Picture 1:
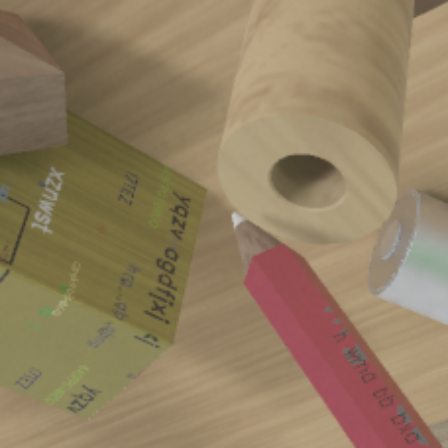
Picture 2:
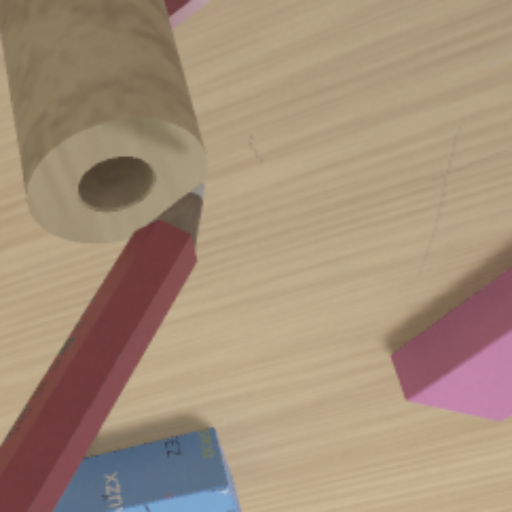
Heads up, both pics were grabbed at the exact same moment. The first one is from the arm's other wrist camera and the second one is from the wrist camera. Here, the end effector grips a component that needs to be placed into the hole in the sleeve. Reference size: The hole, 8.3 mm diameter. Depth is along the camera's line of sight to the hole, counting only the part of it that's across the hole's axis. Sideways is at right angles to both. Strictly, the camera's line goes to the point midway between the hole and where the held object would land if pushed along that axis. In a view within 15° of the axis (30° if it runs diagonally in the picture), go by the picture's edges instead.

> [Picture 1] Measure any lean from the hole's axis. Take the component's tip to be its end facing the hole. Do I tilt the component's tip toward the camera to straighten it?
Yes.
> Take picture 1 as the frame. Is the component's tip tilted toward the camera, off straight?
No.
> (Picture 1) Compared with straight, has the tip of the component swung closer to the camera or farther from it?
farther
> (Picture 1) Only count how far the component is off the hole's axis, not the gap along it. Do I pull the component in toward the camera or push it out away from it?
Pull it in toward the camera, 5.1 mm.
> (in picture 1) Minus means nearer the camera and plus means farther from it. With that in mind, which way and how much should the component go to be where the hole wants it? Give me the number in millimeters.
-5.1 mm
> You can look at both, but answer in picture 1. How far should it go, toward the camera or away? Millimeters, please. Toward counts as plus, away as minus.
+5.1 mm
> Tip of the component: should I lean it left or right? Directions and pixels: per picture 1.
Right.
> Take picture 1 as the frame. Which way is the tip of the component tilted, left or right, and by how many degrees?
Left, 31 degrees
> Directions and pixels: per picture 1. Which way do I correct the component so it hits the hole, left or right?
right
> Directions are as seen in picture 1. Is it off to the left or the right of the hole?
left
